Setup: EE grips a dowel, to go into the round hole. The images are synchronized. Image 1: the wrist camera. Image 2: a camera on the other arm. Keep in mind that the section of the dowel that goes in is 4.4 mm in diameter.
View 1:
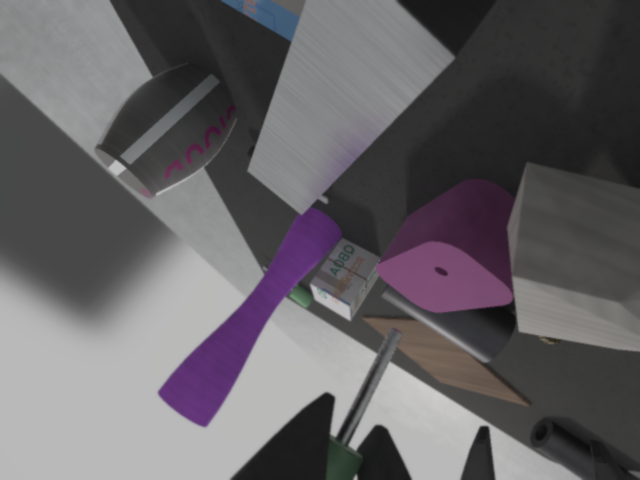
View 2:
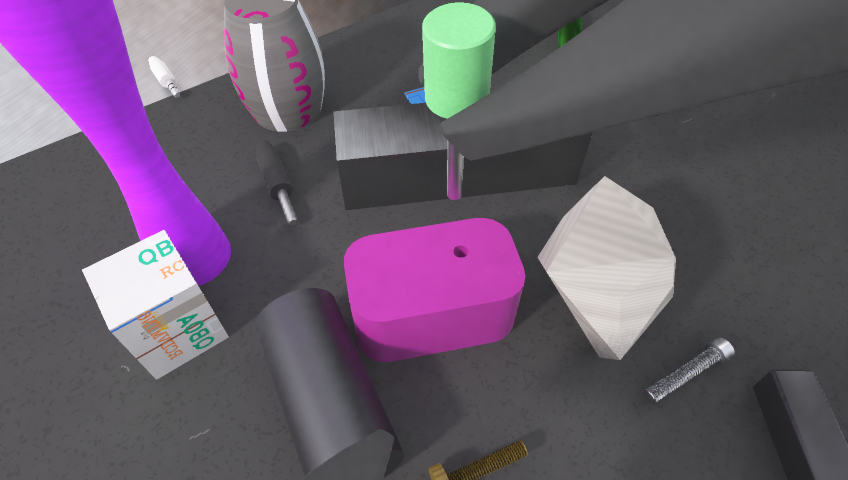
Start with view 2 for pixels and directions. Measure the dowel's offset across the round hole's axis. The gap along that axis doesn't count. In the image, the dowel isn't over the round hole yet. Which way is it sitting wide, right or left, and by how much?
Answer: Left, 3 mm

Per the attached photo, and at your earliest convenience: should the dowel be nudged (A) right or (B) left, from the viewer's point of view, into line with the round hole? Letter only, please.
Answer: A

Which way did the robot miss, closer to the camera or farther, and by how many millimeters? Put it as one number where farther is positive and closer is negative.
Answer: +1 mm

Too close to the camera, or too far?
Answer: Too far.

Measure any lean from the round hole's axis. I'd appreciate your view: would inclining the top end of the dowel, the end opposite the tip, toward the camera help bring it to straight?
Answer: No

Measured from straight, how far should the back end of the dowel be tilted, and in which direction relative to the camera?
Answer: 5°, away from the camera

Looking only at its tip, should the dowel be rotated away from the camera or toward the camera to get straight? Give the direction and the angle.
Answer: Toward the camera, 5°
